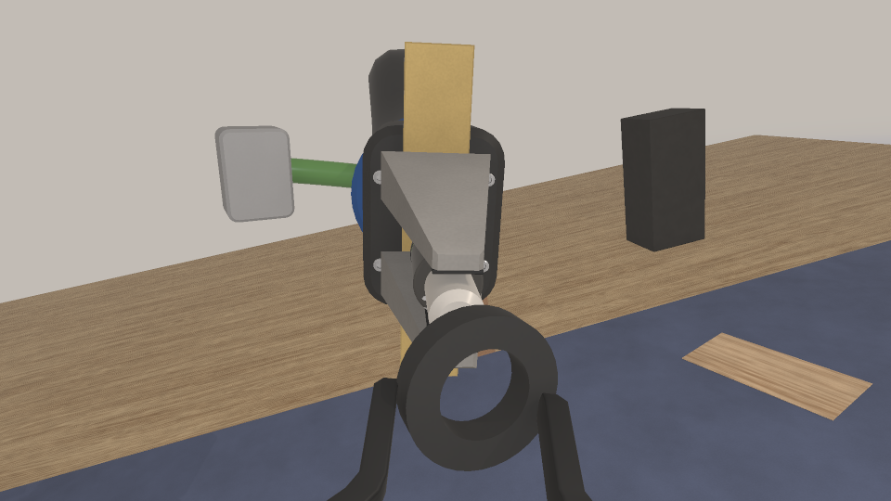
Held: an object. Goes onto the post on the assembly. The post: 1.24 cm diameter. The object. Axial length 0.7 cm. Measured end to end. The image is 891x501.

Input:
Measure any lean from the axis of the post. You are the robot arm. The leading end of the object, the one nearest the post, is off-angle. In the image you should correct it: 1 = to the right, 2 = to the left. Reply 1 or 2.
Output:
1

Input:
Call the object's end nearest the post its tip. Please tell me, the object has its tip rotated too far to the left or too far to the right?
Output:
Too far to the left.

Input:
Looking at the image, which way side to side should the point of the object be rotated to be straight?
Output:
Right

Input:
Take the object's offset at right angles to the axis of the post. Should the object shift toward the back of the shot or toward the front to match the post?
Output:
Toward the front
